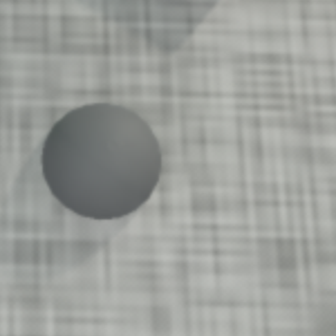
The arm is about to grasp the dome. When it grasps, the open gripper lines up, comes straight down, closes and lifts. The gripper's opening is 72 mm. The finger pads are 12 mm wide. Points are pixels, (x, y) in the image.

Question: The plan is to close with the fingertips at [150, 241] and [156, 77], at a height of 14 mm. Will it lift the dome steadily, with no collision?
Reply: No
